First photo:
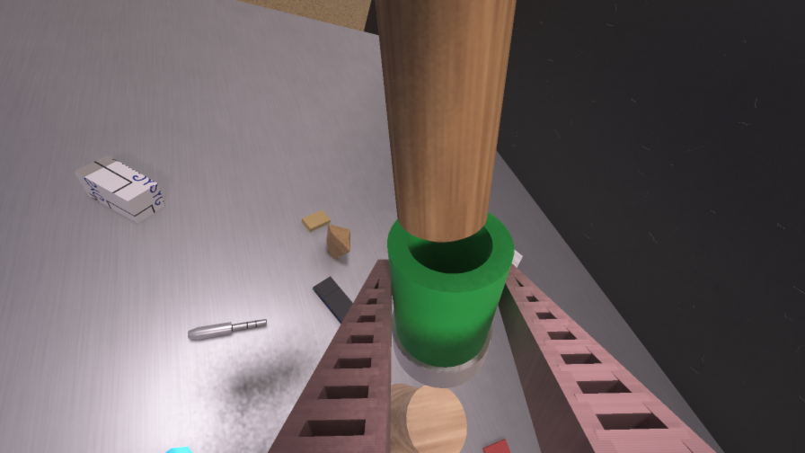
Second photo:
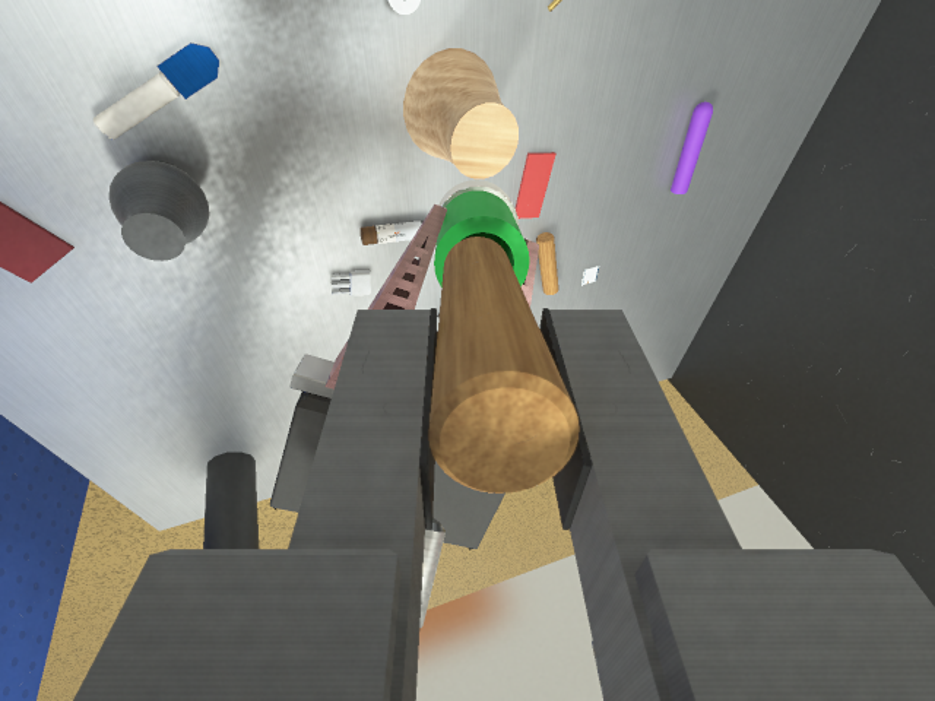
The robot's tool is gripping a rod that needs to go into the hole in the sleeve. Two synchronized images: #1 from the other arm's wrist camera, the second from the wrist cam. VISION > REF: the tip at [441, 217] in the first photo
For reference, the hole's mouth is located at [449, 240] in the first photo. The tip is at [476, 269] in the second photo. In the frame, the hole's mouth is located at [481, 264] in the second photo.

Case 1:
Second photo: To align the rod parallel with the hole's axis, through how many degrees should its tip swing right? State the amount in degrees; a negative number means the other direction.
1

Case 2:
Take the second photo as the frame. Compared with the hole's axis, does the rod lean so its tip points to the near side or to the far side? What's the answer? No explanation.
far side

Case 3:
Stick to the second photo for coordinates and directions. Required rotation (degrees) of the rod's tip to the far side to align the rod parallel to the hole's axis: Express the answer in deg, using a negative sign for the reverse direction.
-5

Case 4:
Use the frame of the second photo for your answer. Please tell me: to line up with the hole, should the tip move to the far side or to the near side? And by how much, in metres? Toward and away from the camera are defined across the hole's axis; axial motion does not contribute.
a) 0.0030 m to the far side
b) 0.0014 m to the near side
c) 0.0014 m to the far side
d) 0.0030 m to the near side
c

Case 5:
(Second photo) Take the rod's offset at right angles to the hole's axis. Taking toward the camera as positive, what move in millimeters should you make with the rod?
-1.4 mm
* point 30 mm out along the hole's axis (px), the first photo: [462, 112]
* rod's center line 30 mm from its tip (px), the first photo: [443, 62]
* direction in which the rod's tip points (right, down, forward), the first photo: [0.07, 0.77, 0.64]
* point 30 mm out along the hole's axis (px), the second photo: [488, 306]
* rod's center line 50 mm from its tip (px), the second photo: [487, 339]
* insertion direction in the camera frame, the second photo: [0.00, -0.53, 0.85]
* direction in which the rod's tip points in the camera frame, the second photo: [0.00, -0.45, 0.89]
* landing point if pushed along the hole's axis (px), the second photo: [475, 261]
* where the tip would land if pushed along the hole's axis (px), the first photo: [439, 239]
